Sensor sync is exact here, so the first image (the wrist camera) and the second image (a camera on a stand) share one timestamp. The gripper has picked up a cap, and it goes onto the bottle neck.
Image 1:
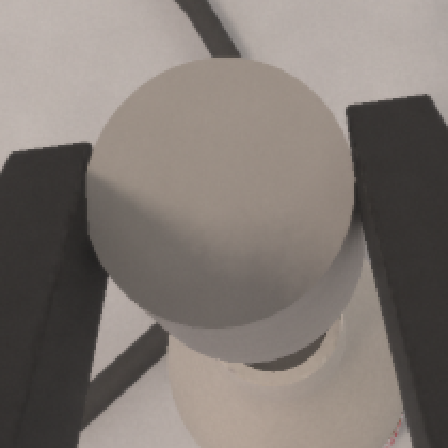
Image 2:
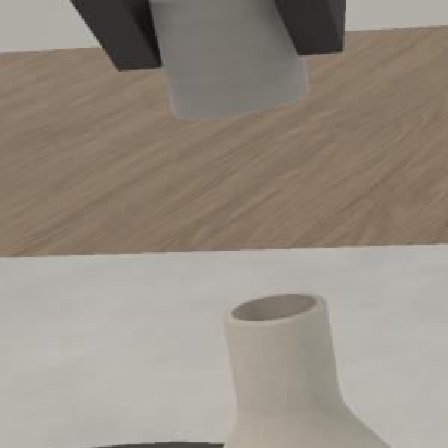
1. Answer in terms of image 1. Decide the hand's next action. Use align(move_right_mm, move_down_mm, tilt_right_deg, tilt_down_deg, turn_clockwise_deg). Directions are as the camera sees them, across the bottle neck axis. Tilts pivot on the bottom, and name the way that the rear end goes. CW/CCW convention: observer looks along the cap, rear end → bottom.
align(-0.1, 0.0, 3, 0, 0)

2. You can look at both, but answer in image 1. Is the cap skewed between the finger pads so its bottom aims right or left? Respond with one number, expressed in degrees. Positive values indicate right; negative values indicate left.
3

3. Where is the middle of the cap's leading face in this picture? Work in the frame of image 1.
(247, 239)

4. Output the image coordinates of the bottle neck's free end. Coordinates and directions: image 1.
(272, 309)

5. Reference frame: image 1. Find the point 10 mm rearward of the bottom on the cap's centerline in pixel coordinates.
(232, 213)

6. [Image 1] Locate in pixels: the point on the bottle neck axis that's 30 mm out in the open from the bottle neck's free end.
(251, 252)

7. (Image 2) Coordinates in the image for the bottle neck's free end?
(274, 307)

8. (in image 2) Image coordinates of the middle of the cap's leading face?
(242, 103)

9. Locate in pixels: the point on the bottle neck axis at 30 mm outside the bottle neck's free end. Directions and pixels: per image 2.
(246, 134)

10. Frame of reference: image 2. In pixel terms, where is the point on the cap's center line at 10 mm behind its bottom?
(230, 43)

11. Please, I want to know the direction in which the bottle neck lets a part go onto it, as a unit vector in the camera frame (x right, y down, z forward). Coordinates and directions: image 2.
[0.10, 0.94, 0.32]

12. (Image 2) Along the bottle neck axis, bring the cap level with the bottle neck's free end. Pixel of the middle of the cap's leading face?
(274, 307)

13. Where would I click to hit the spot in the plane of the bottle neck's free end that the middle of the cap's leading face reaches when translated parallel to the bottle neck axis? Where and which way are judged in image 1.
(272, 309)
